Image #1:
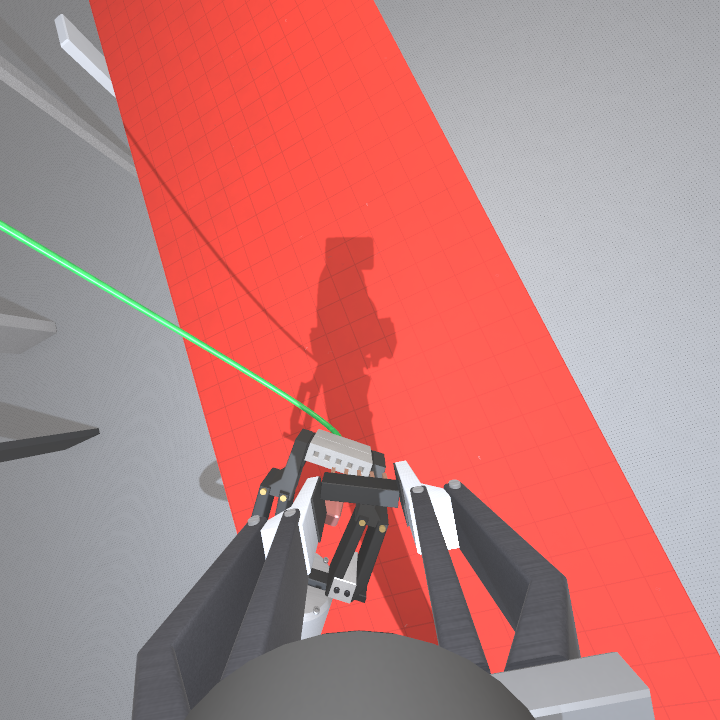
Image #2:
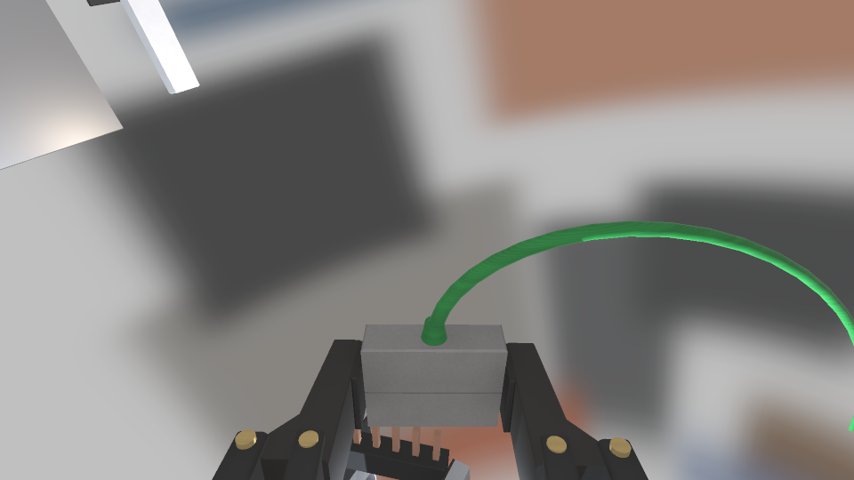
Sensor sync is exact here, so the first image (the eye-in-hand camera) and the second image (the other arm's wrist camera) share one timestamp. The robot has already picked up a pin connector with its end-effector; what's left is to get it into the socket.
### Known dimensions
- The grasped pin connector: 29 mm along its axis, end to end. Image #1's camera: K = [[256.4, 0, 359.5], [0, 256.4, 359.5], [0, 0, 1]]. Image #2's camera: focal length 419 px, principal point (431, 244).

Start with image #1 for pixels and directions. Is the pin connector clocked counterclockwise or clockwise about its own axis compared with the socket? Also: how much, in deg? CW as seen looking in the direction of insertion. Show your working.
Across its leading end, its midline runs from (331, 469) to (385, 475)
Matched to the socket, that would run from (333, 463) to (384, 480)
So it's rolled about 12° counterclockwise
So: 12 degrees counterclockwise
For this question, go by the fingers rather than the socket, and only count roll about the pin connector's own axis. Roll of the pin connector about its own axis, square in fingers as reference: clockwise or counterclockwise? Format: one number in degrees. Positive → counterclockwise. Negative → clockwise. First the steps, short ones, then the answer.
Across its leading end, its midline runs from (331, 469) to (385, 475)
Square in the fingers, that would run from (332, 477) to (385, 466)
So it's rolled about 17° clockwise
So: -17
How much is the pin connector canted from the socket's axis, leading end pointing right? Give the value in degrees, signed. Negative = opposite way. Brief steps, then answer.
Leading end at (358, 472)
20 mm back along its center line: (359, 487)
If it were straight, that would be at (358, 487)
The difference has a component of 0.7 px right
At about 1.81 px/mm, that's 0.7 / 1.81 = 0.4 mm
Its back end leans asin(0.4 / 20) = 1° that way, so its leading end points left
So: -1
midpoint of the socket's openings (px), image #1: (338, 462)
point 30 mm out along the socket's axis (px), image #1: (334, 483)
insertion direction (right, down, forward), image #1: [0.00, 0.00, 1.00]
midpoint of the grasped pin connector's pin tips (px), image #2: (395, 424)
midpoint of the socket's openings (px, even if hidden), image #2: (432, 411)
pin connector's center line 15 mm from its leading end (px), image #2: (396, 448)
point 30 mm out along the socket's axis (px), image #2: (431, 461)
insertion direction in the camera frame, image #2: [0.01, -0.86, -0.51]
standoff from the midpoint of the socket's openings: 10.7 mm
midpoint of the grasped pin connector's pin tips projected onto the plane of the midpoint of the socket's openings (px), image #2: (394, 405)
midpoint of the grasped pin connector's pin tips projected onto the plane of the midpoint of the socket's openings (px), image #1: (358, 465)
